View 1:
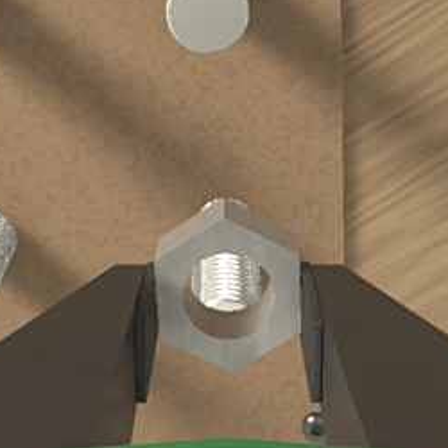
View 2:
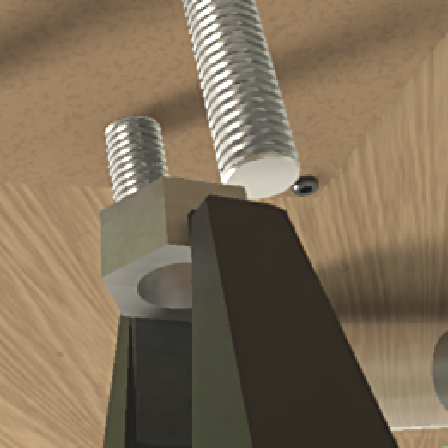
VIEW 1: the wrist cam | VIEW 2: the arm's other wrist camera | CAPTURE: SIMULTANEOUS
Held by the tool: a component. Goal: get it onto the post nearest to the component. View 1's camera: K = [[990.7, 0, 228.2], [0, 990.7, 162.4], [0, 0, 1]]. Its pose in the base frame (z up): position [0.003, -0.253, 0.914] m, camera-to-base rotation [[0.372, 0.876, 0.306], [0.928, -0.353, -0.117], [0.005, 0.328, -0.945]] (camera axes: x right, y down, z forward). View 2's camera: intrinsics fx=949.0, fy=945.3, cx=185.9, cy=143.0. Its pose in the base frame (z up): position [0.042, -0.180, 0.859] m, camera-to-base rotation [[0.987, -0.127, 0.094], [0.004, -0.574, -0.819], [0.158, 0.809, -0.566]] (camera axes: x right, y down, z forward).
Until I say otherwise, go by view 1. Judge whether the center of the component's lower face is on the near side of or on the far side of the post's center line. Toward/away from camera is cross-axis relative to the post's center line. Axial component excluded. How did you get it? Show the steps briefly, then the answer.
View 1: leading end at (228, 270), post at (226, 332)
View 2: leading end at (180, 218), post at (262, 179)
Let g be the gap along the axis, d the offset away from view 1's camera, and s the offset to the right in view 1
s ≈ 0.3 mm
In view 1 it looks -7.3 mm out along the axis: 0.48 g + 0.88 d = -7.3
In view 2 it looks 2.2 mm out along the axis: 0.85 g + 0.28 d - 0.44 s = 2.2
Solving: g = 6.7 mm, d = -11.9 mm
Final answer: Near side
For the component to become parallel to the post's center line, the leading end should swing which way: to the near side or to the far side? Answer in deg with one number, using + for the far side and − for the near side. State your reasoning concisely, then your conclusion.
If it were straight, the component would be seen about 25° from end-on
It's seen about 20° from end-on
Its rear end leans 25 - 20 = 5° to the near side, so its leading end points to the far side
Final answer: -5
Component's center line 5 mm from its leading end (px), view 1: (228, 285)
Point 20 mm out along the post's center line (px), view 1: (226, 420)
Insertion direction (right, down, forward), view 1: [-0.01, -0.33, 0.94]
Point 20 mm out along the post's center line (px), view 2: (299, 330)
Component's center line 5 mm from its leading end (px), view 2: (183, 257)
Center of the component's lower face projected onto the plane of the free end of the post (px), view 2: (171, 169)
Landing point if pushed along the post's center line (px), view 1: (228, 247)
